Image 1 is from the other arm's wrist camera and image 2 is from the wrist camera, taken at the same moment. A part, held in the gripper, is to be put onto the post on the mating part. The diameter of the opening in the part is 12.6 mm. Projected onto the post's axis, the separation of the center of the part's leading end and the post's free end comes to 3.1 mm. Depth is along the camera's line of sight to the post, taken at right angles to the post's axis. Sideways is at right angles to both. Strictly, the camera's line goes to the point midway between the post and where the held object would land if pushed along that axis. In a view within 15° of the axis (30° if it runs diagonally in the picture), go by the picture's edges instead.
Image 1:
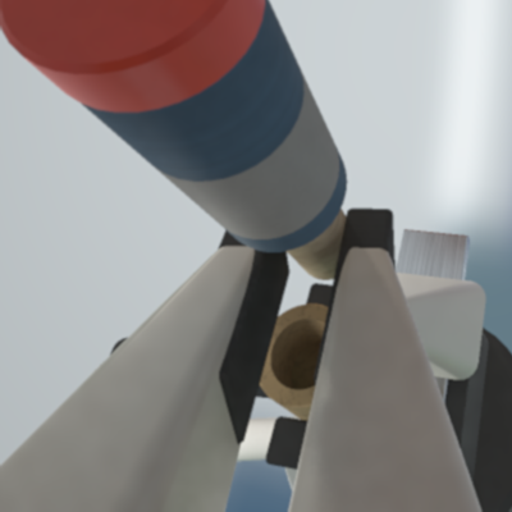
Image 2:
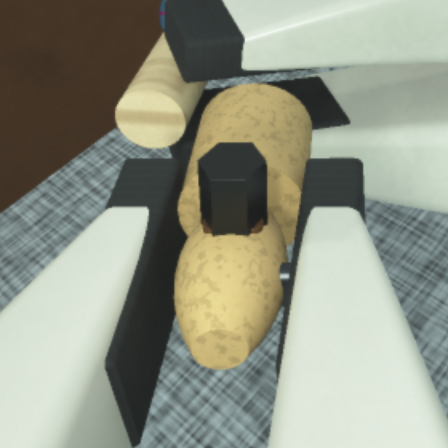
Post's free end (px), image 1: (329, 249)
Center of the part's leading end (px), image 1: (303, 353)
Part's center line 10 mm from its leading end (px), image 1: (314, 364)
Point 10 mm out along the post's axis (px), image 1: (338, 261)
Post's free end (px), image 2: (150, 119)
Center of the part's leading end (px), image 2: (256, 128)
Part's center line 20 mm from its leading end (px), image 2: (242, 212)
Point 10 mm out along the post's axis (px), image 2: (130, 155)
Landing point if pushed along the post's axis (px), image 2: (260, 118)
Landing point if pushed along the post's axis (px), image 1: (300, 351)
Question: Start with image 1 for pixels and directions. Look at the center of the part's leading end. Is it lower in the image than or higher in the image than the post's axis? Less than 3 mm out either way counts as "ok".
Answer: Lower
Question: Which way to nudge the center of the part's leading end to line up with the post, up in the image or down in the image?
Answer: Up
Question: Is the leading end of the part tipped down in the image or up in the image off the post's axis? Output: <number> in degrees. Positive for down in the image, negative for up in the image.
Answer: -5.8
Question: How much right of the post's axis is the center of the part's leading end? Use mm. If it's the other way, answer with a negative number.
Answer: -3
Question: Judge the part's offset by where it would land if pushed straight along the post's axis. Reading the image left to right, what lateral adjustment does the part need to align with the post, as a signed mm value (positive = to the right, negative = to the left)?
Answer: +3 mm
